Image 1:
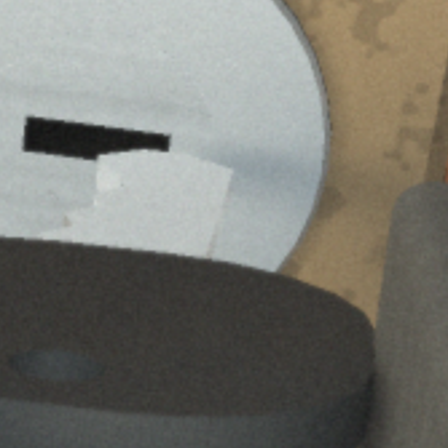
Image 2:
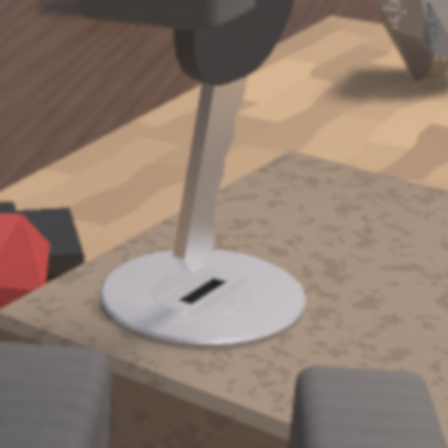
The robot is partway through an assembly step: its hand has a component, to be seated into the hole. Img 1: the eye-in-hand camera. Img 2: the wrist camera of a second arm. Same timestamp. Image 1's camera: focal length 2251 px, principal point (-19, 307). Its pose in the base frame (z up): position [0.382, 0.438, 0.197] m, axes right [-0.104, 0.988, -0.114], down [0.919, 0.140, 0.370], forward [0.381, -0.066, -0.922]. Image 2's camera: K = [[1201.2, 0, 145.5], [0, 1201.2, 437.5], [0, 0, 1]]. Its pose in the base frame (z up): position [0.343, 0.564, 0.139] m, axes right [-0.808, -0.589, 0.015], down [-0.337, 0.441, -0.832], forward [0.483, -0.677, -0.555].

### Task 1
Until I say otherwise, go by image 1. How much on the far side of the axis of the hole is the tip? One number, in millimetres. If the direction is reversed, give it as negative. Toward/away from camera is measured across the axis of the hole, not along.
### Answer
-1
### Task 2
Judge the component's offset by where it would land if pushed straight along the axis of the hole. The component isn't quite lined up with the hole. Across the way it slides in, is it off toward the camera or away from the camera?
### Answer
toward
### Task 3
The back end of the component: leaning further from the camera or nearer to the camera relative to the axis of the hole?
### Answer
Nearer
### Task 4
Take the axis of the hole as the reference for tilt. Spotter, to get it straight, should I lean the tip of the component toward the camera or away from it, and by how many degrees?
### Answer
Toward the camera, 6°
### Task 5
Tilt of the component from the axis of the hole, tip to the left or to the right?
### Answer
Right
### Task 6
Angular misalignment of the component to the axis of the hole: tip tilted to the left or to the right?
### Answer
Right
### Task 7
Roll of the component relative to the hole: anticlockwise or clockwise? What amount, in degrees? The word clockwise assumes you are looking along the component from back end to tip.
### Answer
Anticlockwise, 3 degrees
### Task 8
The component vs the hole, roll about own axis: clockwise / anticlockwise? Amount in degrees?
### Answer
Anticlockwise, 3 degrees
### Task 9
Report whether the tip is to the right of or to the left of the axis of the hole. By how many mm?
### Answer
Right, 4 mm
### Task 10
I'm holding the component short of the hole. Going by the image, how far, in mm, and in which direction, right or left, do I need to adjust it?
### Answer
4 mm, left
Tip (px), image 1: (163, 166)
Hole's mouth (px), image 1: (96, 142)
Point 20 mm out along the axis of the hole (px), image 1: (71, 252)
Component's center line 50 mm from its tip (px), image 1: (43, 421)
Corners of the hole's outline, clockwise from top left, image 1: (26, 115), (171, 134), (166, 170), (21, 150)
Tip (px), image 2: (191, 268)
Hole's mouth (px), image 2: (202, 291)
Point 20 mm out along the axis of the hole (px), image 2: (209, 156)
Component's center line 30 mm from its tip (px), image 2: (230, 50)
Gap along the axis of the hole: 5 mm
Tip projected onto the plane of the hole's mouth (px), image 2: (190, 304)
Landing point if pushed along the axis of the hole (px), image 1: (166, 140)
